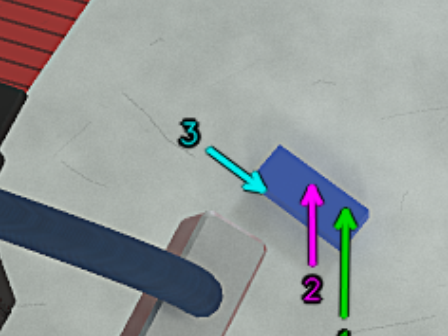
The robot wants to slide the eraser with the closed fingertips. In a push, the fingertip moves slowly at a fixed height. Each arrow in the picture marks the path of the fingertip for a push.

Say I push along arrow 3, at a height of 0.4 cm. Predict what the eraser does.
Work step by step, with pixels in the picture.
The push goes from [209, 150] to [262, 189].
In the picture, it goes mostly right.
The center of mass is at [310, 198].
The push's line passes below the center of mass.
Pushing right, below the center of mass, turns it counterclockwise.
Answer: It slides, and turns counterclockwise by about 5° (seen from above).
